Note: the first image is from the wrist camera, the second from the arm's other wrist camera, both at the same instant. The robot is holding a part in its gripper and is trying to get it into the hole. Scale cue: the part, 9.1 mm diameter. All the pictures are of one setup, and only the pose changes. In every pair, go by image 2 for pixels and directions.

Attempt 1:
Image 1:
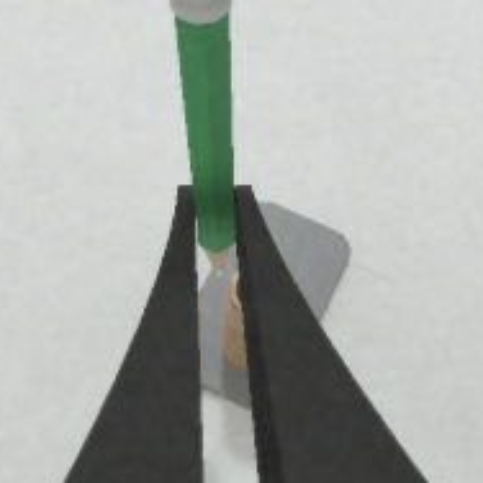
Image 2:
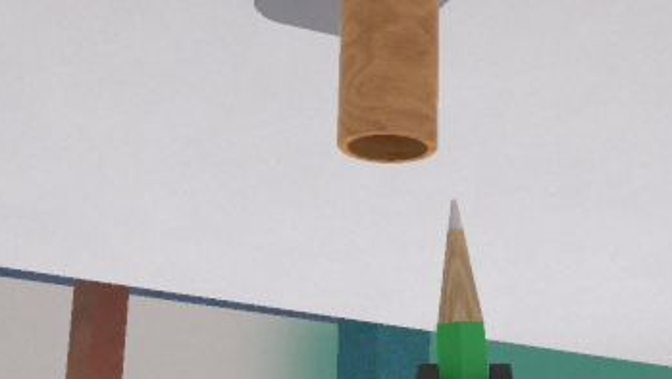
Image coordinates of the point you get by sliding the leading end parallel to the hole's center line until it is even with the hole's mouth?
x=453, y=148
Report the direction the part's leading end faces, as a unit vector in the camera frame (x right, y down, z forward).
[-0.06, -0.98, 0.20]

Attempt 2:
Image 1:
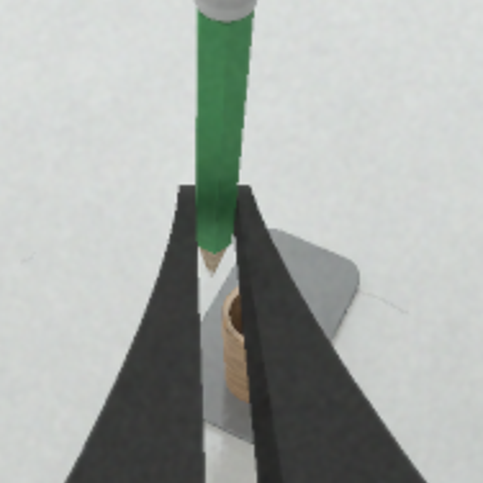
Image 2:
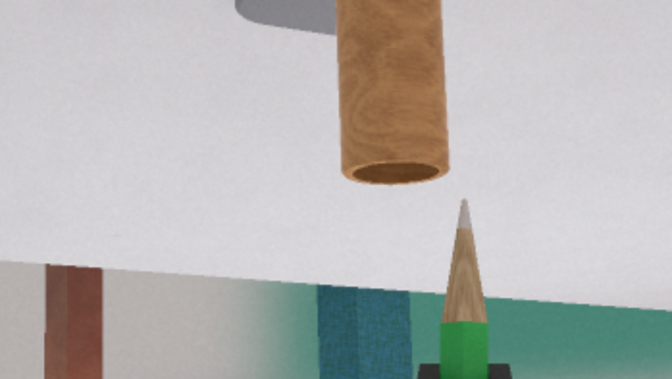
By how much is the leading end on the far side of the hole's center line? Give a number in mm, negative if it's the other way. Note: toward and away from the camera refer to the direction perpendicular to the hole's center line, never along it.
+9
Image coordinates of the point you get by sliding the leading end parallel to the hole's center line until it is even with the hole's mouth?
x=463, y=182
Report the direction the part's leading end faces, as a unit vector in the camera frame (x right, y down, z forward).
[0.00, -0.98, 0.20]

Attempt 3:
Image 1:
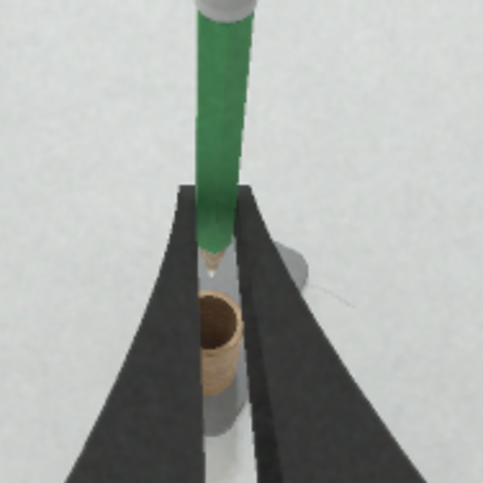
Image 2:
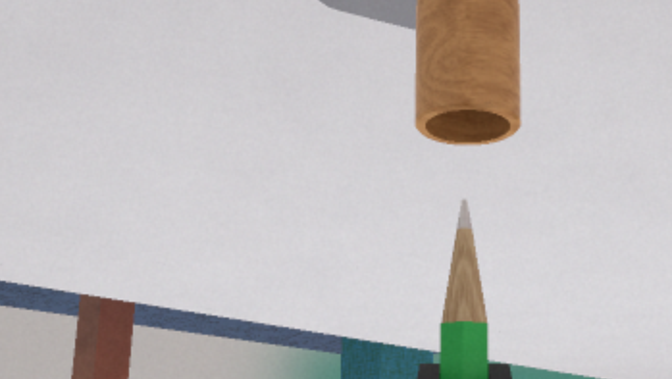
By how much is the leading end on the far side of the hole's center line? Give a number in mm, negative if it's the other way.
+9
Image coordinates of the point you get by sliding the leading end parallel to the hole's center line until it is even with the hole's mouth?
x=464, y=146
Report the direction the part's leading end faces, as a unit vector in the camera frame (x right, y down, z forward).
[0.00, -0.98, 0.20]
